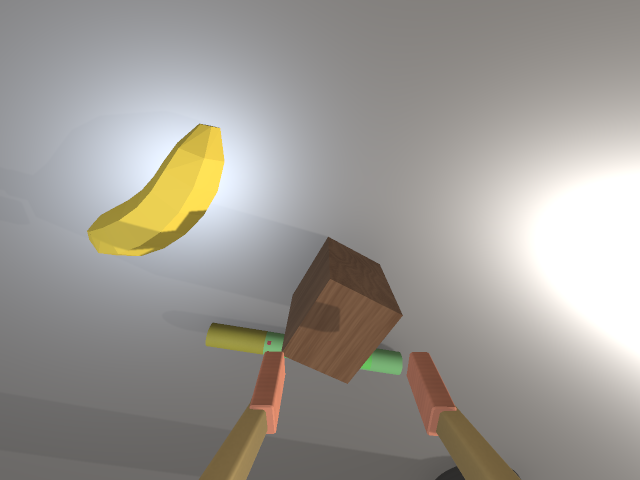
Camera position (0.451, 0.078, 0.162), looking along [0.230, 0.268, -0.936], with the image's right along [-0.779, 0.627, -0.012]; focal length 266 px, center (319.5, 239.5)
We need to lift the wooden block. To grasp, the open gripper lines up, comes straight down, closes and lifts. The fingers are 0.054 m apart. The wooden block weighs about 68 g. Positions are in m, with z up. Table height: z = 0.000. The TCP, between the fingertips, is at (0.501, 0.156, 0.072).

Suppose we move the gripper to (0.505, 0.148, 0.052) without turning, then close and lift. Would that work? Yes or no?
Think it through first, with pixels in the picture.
Open fingertips: (274, 326) and (380, 326)
Their height above the table: 0.052 m
Way in: a finger hits the wooden block at (384, 320).
Answer: No

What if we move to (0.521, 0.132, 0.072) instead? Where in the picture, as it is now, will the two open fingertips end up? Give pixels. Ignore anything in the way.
(212, 351) and (337, 352)

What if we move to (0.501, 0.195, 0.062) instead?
(336, 393) and (442, 393)
